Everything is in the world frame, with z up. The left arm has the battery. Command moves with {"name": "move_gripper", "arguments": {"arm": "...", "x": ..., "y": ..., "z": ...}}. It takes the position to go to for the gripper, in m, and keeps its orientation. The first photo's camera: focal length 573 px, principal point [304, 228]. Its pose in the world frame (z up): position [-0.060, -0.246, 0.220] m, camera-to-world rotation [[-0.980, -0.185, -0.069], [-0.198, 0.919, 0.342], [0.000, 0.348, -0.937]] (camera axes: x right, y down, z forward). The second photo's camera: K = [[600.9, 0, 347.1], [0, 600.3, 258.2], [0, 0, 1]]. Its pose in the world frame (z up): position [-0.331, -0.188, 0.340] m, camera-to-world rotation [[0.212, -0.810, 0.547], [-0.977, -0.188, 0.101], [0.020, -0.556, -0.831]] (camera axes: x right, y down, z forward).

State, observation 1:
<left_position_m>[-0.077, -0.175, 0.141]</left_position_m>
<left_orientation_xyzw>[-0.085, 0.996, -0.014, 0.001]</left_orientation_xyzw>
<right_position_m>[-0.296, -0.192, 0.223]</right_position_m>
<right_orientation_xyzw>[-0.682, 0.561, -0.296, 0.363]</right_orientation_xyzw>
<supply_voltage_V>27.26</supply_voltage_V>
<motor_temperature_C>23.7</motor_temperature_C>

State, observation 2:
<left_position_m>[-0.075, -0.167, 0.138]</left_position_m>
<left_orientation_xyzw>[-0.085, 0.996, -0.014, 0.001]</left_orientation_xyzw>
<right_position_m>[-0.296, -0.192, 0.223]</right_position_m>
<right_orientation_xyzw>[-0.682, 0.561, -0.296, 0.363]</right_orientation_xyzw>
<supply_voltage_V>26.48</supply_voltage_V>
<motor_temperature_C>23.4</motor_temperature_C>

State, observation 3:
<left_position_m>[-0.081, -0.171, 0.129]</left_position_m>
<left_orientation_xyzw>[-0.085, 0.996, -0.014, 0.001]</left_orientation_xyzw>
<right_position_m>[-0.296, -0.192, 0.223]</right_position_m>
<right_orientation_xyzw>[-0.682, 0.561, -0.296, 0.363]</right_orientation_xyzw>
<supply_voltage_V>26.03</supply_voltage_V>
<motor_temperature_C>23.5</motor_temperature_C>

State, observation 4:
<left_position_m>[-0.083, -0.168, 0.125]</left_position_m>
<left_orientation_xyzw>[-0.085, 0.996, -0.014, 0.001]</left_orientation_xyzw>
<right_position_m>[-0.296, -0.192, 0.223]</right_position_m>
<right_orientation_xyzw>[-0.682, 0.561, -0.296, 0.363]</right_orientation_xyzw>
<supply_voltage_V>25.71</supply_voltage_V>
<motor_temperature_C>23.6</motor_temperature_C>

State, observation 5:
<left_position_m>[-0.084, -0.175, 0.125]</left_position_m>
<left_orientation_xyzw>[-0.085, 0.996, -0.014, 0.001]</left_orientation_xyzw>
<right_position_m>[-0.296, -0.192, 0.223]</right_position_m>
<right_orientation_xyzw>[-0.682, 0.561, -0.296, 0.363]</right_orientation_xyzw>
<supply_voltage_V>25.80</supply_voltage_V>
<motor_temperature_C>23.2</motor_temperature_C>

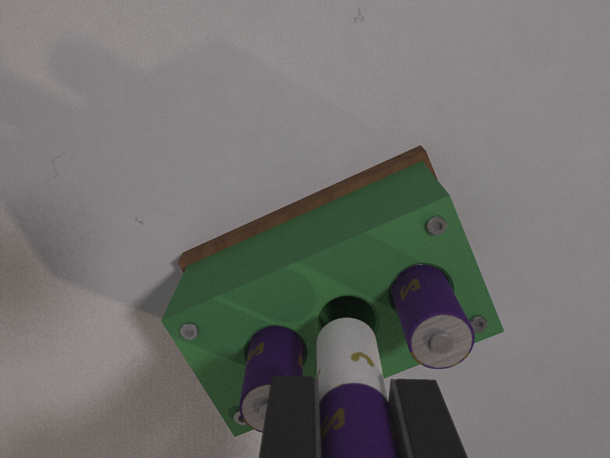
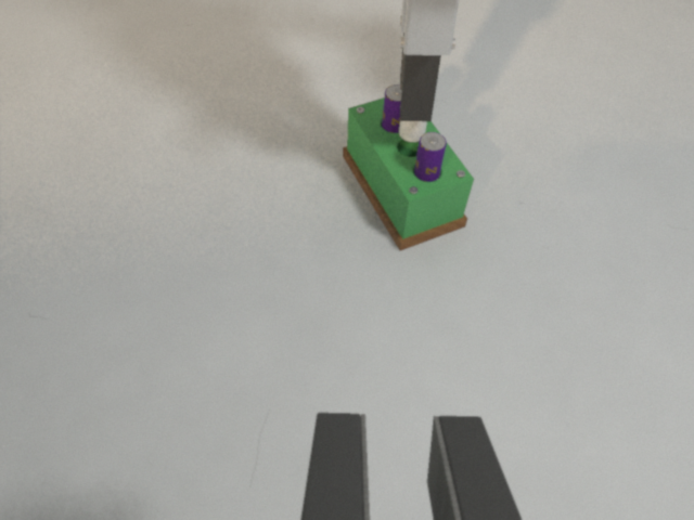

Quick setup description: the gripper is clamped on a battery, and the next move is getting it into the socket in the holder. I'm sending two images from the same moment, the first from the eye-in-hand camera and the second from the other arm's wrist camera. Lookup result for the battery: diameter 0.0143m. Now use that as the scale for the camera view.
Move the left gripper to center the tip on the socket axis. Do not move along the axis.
{"name": "move_gripper", "arguments": {"arm": "left", "x": -0.085, "y": -0.175, "z": 0.125}}

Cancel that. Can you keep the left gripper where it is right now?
{"name": "move_gripper", "arguments": {"arm": "left", "x": -0.084, "y": -0.175, "z": 0.125}}

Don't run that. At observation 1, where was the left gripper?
[-0.077, -0.175, 0.141]
